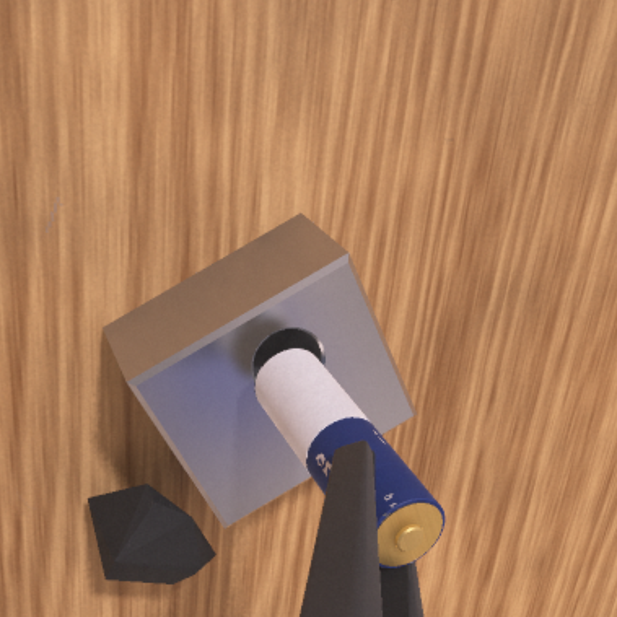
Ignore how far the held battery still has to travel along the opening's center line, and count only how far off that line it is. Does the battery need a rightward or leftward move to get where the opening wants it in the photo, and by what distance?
Rightward, 2.8 mm
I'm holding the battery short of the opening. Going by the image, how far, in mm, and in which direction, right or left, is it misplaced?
2.8 mm, left
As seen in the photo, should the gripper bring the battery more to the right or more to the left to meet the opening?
It should bring it more to the right.
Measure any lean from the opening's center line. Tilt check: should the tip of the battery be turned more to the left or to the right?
right
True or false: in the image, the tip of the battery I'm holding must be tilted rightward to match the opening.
True
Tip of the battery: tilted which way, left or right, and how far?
4.3° to the left
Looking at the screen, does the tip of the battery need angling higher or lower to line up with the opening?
Lower
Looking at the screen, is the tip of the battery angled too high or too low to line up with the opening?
Too high
